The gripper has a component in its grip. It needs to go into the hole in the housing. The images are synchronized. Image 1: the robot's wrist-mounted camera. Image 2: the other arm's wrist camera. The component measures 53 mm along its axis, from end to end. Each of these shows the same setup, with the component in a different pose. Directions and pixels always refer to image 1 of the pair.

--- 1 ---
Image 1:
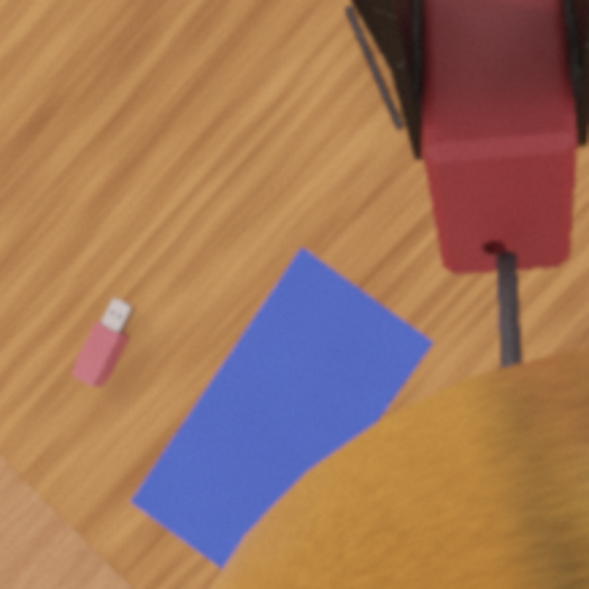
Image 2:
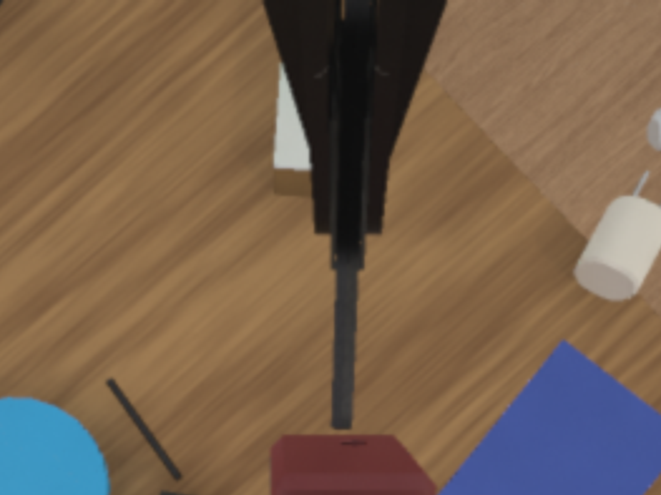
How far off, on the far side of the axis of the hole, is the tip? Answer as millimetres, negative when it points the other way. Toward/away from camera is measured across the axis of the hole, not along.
-1.2
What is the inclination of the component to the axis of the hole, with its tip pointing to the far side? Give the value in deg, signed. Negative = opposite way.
0
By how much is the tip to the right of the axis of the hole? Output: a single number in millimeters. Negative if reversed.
1.9
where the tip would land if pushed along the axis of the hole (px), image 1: x=505, y=243

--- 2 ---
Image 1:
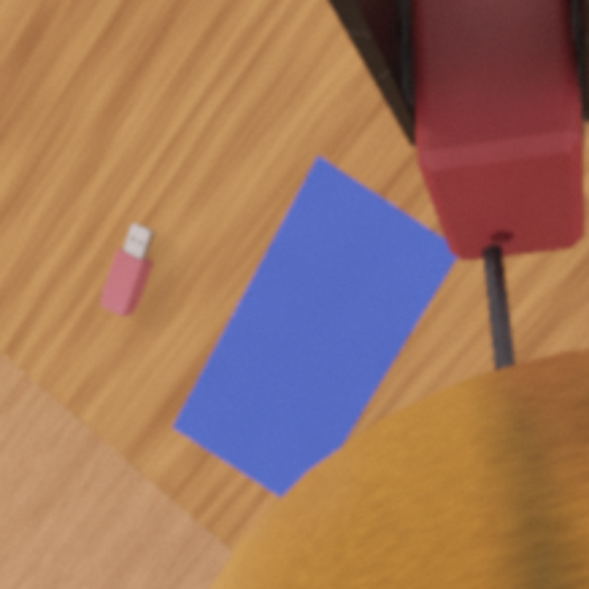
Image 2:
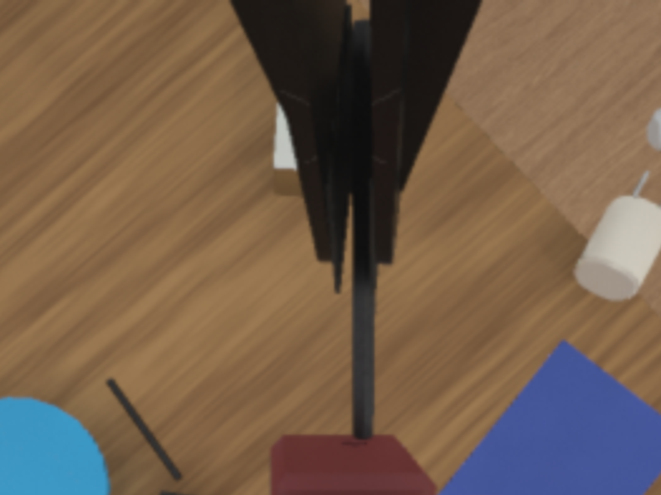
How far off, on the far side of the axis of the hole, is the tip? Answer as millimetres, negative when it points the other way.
3.1
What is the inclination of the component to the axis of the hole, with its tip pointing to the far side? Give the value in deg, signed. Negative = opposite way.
5
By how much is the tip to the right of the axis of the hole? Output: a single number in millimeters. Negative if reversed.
-1.6
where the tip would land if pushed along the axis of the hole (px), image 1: x=492, y=248
